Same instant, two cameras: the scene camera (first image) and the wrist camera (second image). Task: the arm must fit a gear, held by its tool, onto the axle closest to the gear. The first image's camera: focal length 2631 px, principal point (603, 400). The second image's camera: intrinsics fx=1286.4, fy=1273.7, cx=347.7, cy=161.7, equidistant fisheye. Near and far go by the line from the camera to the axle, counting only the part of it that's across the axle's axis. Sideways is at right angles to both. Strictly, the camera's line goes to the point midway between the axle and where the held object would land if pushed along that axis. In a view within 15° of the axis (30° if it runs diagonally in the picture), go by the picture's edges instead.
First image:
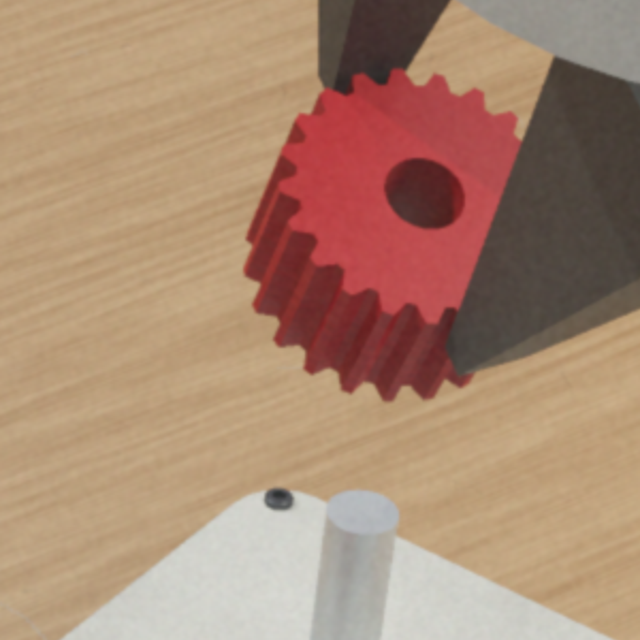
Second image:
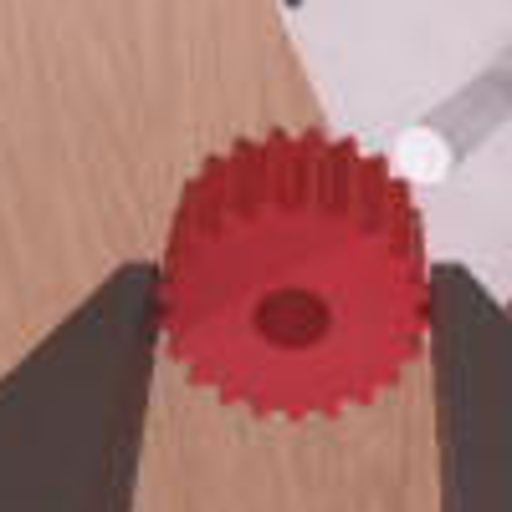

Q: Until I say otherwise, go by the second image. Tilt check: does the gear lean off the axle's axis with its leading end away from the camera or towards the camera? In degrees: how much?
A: Away, 16 deg

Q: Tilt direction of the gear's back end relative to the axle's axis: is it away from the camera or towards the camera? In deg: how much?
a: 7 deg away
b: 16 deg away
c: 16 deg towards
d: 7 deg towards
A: c

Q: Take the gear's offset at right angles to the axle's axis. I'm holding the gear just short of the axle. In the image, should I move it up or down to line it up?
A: down

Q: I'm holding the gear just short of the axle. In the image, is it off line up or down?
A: up

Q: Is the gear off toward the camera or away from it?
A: away

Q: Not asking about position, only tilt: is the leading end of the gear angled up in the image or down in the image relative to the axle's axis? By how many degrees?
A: Up, 23 deg

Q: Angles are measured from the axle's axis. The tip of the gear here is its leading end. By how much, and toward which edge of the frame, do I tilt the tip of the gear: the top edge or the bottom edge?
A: 23° toward the bottom edge

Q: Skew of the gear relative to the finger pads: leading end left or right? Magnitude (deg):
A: 0 deg
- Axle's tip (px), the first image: (362, 512)
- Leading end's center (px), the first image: (382, 276)
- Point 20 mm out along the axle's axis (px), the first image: (379, 387)
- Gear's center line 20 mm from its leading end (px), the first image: (424, 193)
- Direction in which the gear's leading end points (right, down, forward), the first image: [-0.32, 0.45, 0.83]
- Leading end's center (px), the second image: (297, 235)
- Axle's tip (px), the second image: (422, 155)
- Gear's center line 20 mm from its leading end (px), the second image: (292, 318)
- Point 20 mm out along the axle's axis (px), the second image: (366, 203)
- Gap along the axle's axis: 34.5 mm
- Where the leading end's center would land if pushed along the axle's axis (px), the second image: (403, 149)
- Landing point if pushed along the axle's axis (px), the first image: (352, 496)

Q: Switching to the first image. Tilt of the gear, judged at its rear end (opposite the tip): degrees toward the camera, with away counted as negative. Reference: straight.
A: 26°

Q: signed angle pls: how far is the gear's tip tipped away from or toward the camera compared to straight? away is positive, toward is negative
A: +26°

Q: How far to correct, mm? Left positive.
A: -1.5 mm

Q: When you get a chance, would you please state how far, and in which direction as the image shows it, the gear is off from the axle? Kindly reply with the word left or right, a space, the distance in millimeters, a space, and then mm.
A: left 1.5 mm
